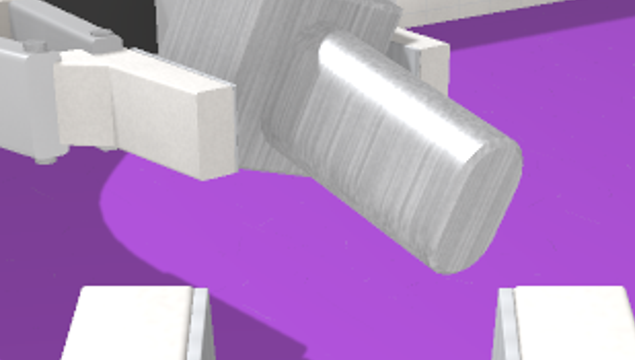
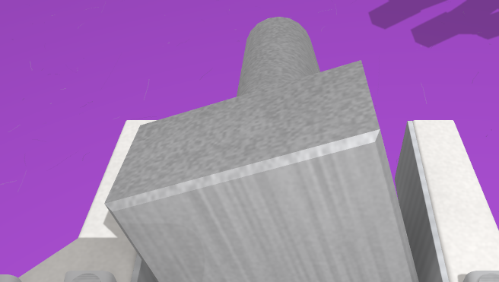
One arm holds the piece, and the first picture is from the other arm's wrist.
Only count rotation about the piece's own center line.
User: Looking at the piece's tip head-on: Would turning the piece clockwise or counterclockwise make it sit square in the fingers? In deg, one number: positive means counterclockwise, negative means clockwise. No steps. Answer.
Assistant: 17.8
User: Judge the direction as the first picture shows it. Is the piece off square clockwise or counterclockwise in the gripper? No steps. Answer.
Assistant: Clockwise
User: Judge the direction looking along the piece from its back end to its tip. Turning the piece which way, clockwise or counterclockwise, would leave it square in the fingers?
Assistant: Clockwise
